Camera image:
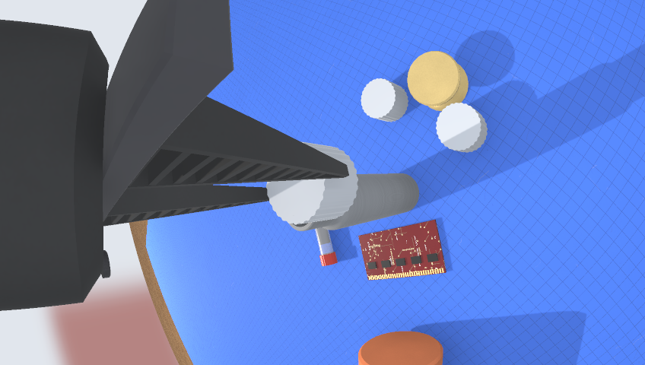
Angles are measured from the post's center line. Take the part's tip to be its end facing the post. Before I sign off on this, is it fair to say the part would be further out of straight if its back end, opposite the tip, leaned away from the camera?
No

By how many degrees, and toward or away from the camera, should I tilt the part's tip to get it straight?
4 degrees, toward the camera.

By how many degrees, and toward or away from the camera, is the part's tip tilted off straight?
4 degrees, away from the camera.

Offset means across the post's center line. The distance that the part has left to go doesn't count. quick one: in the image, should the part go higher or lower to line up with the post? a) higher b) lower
b

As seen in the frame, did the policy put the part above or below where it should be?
Above

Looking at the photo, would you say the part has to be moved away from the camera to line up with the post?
Yes

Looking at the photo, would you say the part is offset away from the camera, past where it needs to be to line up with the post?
No

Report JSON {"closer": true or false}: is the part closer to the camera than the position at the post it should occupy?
{"closer": true}
